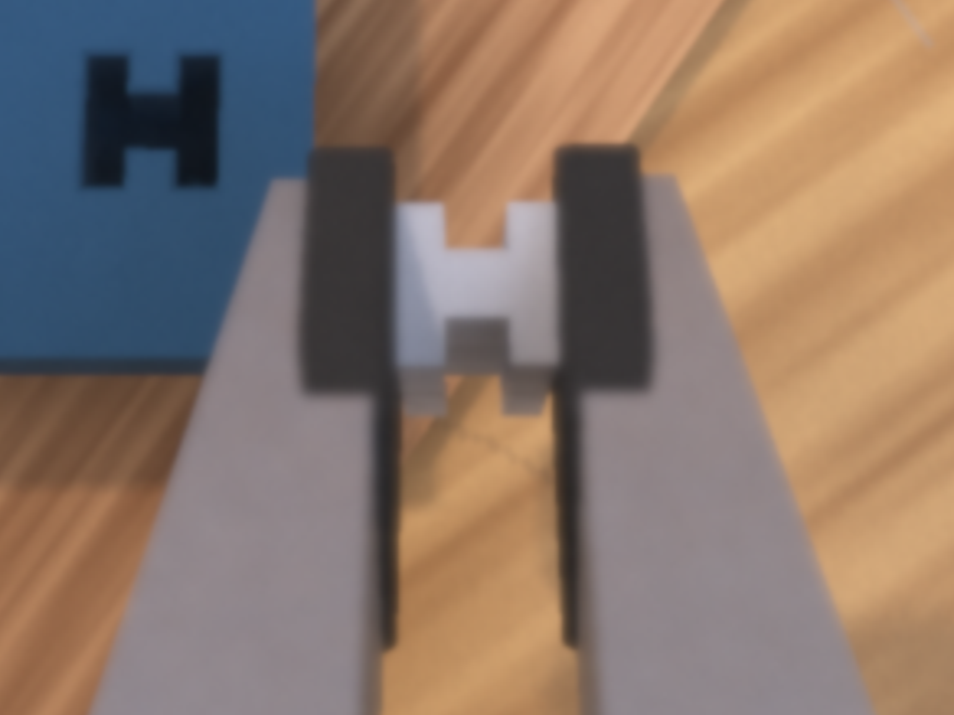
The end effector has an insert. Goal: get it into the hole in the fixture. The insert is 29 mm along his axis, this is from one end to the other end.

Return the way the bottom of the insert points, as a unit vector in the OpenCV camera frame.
[-0.01, 0.34, 0.94]
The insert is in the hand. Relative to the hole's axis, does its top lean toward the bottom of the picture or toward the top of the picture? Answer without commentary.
Up
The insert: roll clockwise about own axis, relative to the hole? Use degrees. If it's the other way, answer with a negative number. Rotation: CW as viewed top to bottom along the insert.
0
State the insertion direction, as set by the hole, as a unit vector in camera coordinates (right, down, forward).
[-0.07, 0.31, 0.95]
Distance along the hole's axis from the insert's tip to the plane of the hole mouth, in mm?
Hard to tell when looking along the axis: about 0 to 17 mm. A side view would help.
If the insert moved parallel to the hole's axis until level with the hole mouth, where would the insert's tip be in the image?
(470, 349)
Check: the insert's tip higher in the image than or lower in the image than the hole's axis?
Lower
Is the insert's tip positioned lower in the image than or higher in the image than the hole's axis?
Lower
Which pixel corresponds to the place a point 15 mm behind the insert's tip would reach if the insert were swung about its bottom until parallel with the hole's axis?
(489, 324)
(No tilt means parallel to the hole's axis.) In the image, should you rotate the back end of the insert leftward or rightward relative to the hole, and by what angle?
Rightward, 4°
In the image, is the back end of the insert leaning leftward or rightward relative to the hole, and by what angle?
Leftward, 4°
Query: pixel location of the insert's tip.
(472, 347)
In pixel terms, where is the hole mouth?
(152, 120)
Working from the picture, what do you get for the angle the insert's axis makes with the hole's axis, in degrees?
4
